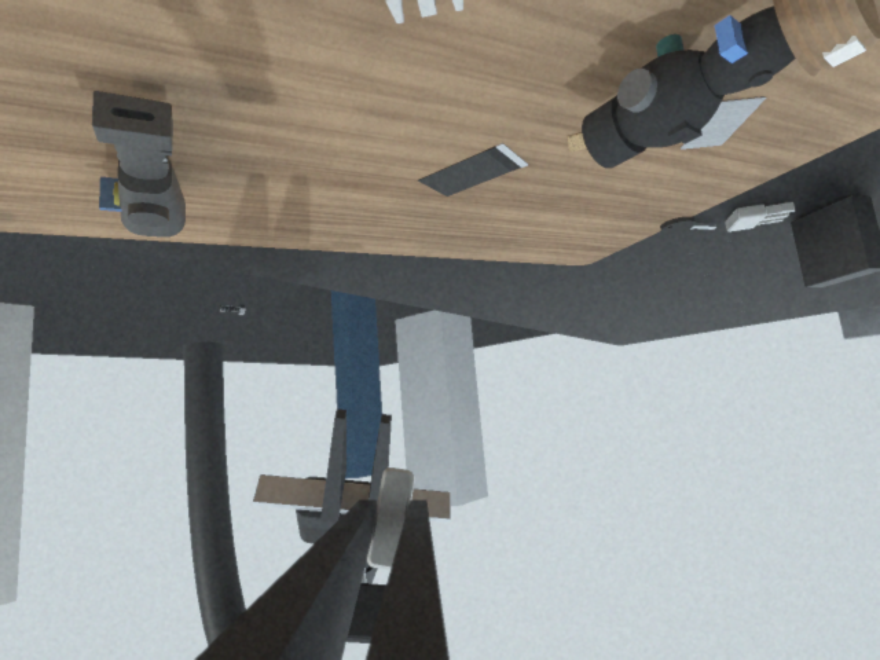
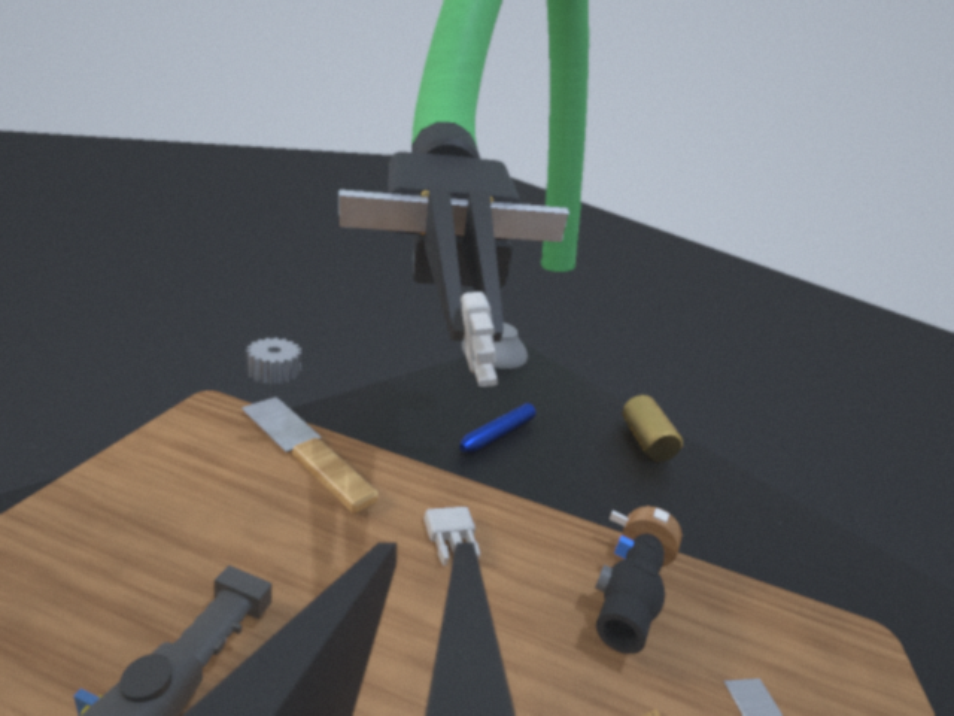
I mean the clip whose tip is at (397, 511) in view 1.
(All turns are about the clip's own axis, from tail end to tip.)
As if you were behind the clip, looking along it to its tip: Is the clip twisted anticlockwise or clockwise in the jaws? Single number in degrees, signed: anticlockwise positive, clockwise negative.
-9

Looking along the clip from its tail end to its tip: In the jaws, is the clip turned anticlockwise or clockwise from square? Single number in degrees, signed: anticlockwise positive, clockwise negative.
-9

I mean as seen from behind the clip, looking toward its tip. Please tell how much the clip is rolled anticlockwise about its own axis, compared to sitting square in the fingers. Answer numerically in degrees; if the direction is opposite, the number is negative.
-9
